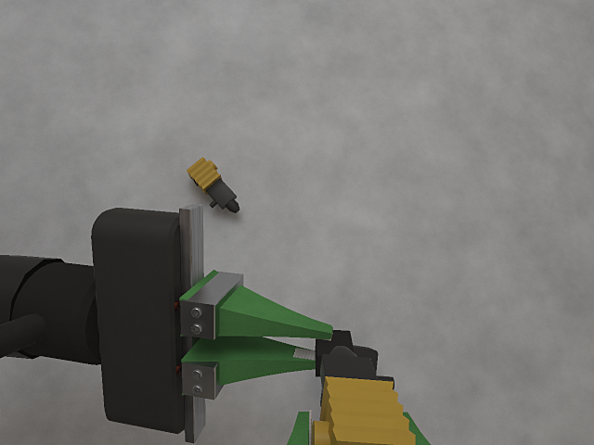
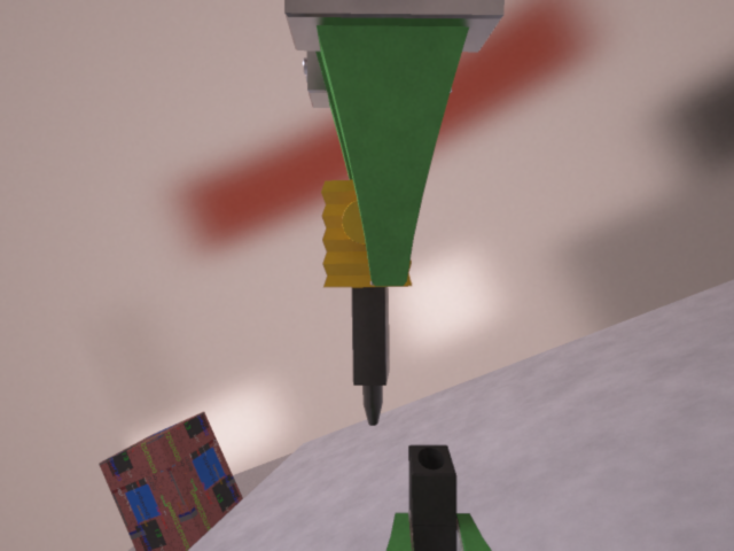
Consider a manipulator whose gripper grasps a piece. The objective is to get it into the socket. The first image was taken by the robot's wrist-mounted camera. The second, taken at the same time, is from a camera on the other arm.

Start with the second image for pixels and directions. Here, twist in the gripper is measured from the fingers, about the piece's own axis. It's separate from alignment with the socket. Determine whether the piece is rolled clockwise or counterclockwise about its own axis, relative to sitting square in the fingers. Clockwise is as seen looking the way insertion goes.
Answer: Clockwise
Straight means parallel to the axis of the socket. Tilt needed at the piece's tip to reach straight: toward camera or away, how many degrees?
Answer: Away, 3°
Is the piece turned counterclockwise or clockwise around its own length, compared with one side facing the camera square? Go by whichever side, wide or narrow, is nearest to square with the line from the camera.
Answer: Clockwise
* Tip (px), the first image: (341, 348)
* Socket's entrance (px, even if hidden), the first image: (335, 367)
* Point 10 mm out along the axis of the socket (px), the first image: (336, 381)
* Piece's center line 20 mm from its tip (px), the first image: (348, 378)
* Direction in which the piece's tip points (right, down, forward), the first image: [-0.02, -0.22, 0.97]
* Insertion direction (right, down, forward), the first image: [0.04, -0.22, 0.97]
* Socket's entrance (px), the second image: (430, 458)
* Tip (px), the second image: (373, 422)
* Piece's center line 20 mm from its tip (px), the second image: (372, 345)
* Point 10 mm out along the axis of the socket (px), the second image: (430, 420)
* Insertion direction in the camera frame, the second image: [0.02, 1.00, 0.08]
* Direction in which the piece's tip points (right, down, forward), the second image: [0.02, 1.00, 0.02]
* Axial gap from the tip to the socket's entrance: 9.1 mm
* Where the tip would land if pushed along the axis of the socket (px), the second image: (373, 456)
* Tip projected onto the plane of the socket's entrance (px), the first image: (339, 337)
